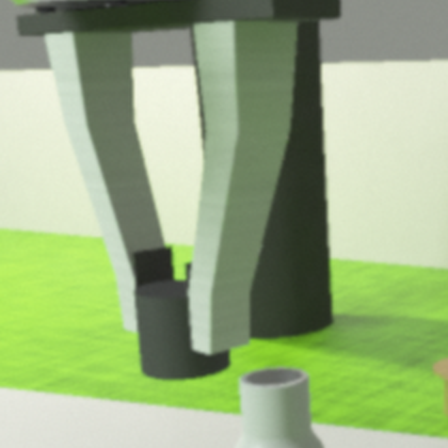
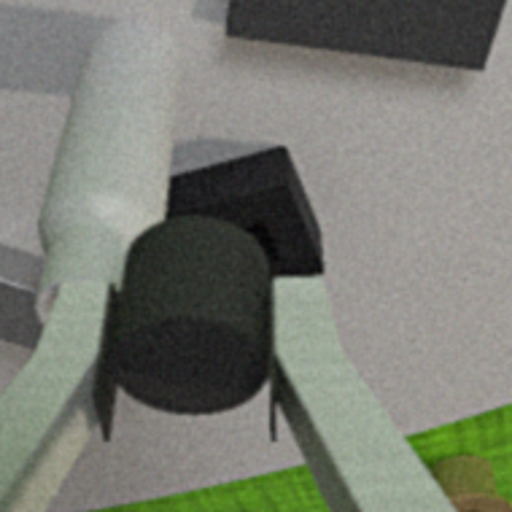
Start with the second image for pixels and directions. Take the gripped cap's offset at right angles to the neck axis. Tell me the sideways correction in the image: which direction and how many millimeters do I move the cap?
Left, 18.5 mm
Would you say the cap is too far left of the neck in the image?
No
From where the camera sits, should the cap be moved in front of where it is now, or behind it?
behind
